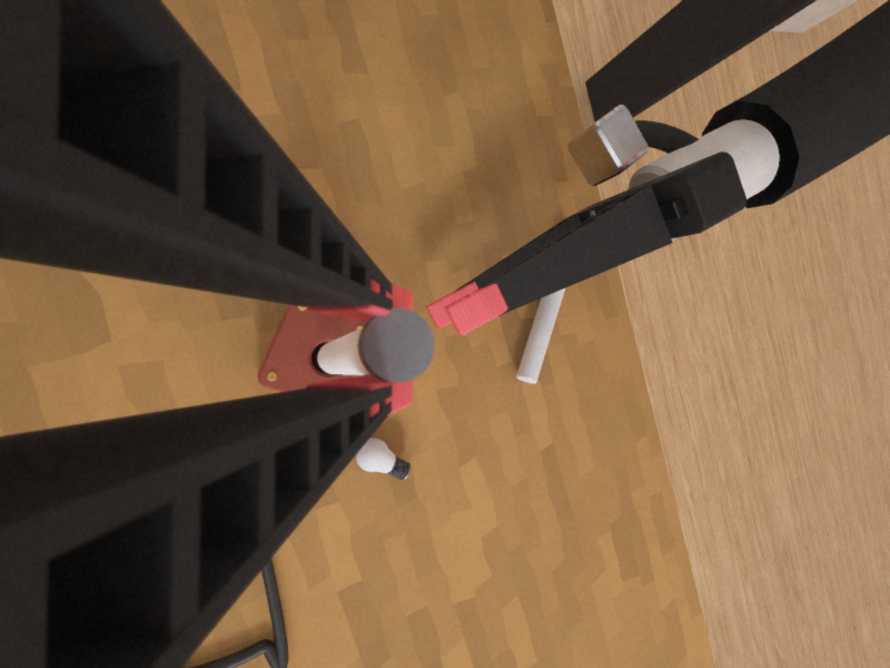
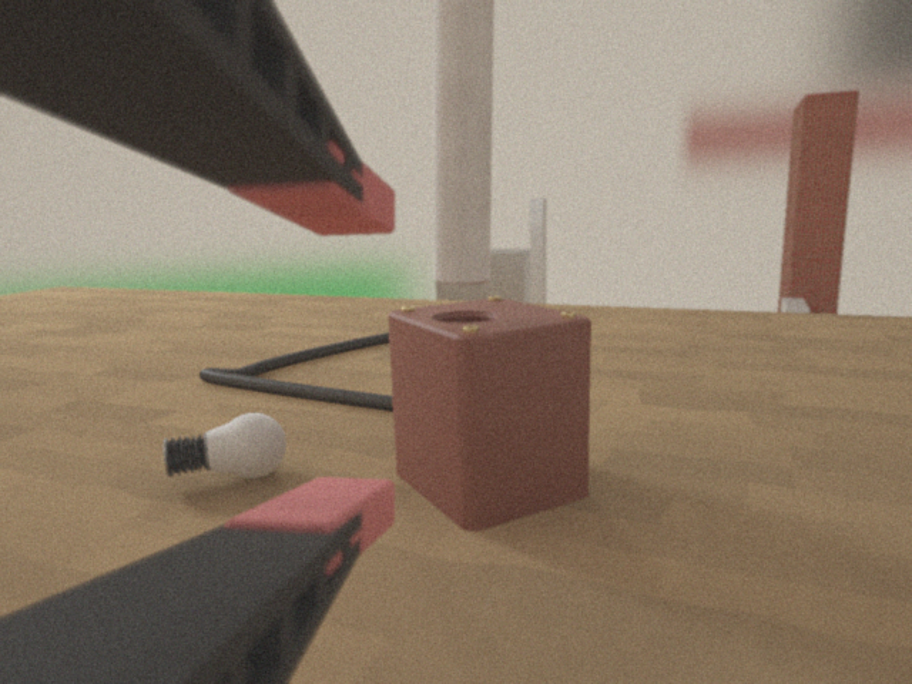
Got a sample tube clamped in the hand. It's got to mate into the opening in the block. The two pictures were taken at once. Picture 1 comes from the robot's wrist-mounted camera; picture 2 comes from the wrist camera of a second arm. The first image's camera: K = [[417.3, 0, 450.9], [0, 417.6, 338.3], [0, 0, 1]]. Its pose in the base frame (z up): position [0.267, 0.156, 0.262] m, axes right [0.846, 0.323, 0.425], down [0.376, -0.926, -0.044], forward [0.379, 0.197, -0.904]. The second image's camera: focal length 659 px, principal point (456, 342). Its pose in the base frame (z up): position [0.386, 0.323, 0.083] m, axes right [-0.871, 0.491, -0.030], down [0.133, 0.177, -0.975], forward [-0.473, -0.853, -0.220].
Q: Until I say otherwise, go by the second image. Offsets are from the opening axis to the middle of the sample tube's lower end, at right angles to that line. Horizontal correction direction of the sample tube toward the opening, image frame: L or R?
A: R
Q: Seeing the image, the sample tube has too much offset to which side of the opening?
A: The left
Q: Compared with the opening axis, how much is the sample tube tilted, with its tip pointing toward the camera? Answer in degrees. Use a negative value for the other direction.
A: 0
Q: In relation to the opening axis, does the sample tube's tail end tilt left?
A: No
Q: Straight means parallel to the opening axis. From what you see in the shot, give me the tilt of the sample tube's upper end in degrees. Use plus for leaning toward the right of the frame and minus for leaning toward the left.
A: 2°
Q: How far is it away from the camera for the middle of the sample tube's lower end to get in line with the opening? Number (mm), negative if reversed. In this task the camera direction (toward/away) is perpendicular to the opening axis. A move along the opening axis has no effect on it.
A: 1
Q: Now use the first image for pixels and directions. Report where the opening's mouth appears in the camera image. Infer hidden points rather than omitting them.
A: (328, 357)
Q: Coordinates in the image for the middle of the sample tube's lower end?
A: (334, 357)
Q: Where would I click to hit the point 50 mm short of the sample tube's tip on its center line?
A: (355, 353)
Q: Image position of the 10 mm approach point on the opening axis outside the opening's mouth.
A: (332, 357)
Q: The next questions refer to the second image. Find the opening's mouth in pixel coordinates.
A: (465, 316)
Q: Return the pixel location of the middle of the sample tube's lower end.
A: (462, 281)
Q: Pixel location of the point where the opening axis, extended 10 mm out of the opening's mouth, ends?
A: (464, 280)
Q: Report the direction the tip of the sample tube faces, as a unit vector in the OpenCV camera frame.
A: [0.00, 0.97, 0.22]
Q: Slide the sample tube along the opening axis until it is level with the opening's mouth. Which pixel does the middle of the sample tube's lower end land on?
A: (463, 316)
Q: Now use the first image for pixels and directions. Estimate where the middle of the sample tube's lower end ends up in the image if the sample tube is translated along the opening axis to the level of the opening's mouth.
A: (330, 358)
